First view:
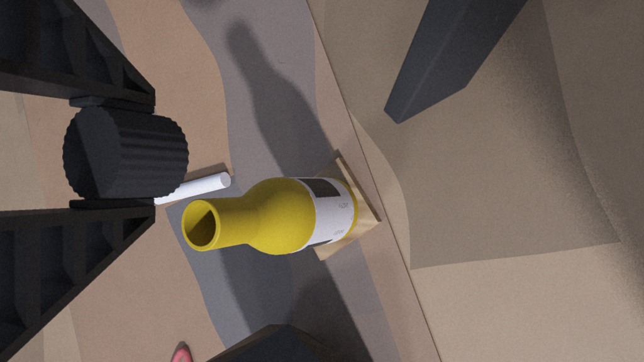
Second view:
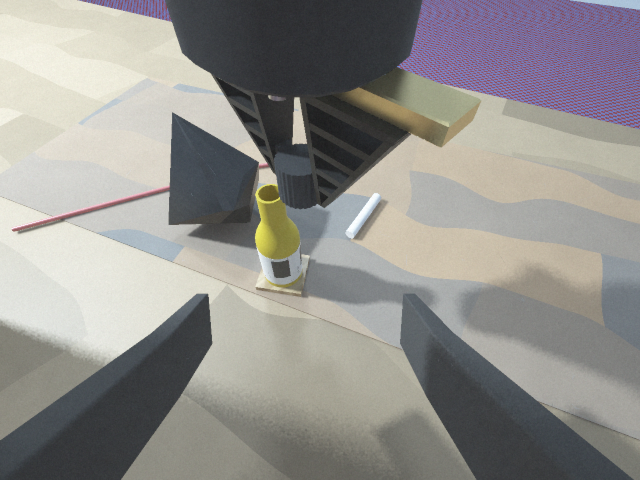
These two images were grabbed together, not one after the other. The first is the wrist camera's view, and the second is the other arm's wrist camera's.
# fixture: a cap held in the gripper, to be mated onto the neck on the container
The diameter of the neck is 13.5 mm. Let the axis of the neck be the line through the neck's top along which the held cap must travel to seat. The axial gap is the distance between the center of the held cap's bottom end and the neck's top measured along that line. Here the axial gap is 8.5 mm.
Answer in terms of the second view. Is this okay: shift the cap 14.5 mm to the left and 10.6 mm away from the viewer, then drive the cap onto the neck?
Yes. It's already straight, so go ahead.
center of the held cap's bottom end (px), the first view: (159, 156)
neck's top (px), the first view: (199, 225)
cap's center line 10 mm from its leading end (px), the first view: (123, 154)
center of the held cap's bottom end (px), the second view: (301, 192)
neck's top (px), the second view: (269, 193)
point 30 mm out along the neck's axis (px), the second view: (260, 138)
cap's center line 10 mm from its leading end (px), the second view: (300, 174)
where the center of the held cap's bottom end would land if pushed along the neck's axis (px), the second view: (302, 205)
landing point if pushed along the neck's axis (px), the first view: (185, 158)
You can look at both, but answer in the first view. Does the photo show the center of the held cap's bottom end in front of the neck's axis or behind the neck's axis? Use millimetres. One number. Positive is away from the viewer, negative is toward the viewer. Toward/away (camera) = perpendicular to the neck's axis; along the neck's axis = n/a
4.4
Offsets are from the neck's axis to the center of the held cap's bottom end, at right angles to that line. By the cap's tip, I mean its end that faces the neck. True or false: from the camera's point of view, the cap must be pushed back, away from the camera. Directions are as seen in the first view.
False
